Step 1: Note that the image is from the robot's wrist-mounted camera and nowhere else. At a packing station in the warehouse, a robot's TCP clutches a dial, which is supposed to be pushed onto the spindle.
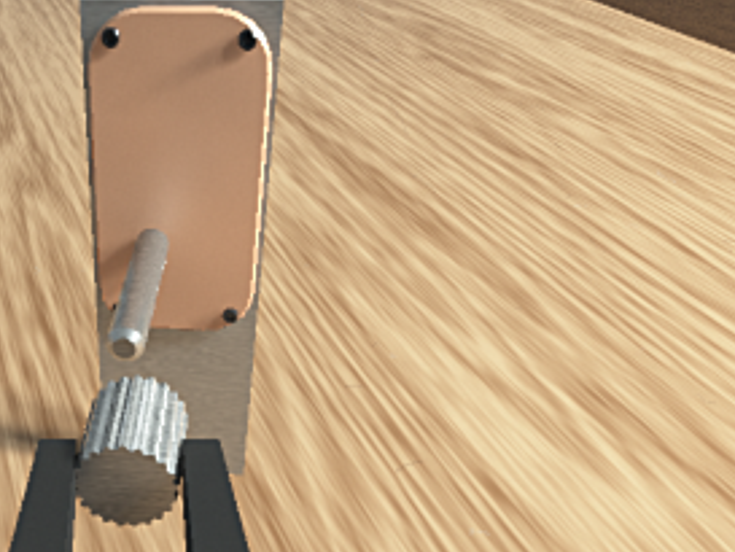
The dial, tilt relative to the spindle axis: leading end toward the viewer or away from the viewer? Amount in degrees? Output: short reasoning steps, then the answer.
If it were straight, the dial would be seen about 38° from end-on
It's seen about 38° from end-on
Its back end leans 38 - 38 = 0°
Answer: 0°

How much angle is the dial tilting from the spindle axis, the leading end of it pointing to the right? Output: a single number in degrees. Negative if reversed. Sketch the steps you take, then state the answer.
Leading end at [139, 416]
20 mm back along its center line: [125, 487]
If it were straight, that would be at [122, 487]
The difference has a component of 2.2 px to the right
At about 5.97 px/mm, that's 2.2 / 5.97 = 0.4 mm
Its back end leans asin(0.4 / 20) = 1° that way, so its leading end points to the left
Answer: -1

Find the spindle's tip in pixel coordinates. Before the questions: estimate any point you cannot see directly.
[123, 348]

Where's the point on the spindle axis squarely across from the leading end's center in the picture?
[106, 411]

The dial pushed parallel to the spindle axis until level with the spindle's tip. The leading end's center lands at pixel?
[153, 352]
